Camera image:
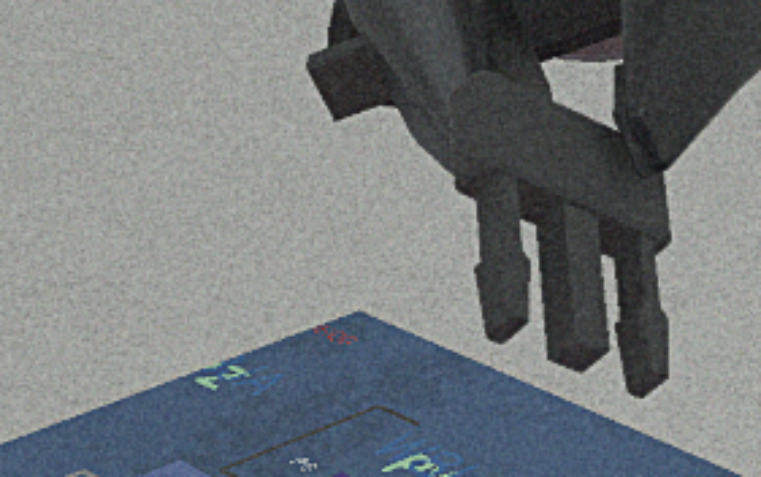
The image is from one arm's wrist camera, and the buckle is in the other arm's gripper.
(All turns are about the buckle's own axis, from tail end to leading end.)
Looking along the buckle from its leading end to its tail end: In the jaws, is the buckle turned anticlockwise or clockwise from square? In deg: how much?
31.2° anticlockwise
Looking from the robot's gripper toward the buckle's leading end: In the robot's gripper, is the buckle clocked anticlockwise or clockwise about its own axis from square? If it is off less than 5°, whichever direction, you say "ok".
Clockwise
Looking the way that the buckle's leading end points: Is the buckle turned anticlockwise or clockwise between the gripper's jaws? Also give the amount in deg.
31.2° clockwise
